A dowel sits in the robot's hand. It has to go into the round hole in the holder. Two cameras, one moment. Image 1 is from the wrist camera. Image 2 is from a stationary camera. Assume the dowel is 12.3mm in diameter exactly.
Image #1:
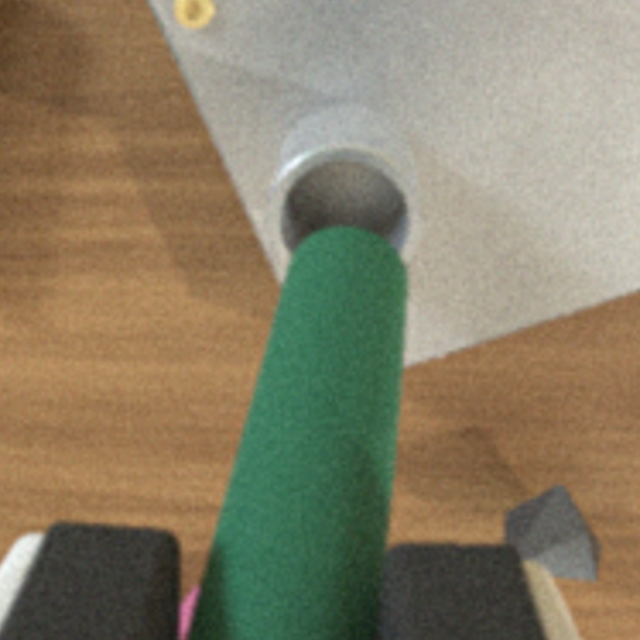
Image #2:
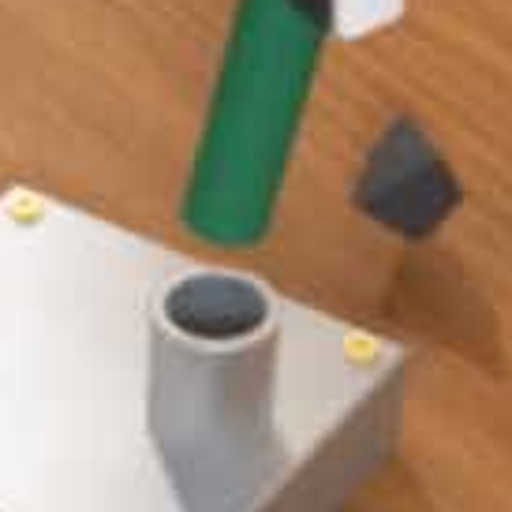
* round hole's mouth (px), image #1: [344, 223]
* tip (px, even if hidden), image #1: [348, 276]
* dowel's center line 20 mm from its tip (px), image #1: [326, 406]
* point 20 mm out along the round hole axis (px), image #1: [341, 295]
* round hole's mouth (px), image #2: [215, 306]
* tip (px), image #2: [222, 224]
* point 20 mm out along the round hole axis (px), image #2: [223, 190]
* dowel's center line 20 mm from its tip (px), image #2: [258, 101]
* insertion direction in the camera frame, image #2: [0.03, 0.70, 0.71]
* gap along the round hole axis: 13.7 mm
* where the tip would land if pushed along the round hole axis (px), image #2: [217, 302]
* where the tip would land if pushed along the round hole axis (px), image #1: [349, 229]
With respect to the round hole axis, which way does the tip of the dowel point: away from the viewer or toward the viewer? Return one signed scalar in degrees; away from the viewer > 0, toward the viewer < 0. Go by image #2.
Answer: -3
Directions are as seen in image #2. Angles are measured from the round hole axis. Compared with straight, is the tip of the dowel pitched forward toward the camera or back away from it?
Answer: The tip is pitched forward toward the camera.
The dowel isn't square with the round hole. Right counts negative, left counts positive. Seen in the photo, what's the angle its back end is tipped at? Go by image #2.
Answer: -10°
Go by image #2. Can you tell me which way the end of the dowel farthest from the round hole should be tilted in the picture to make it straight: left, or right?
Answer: Left
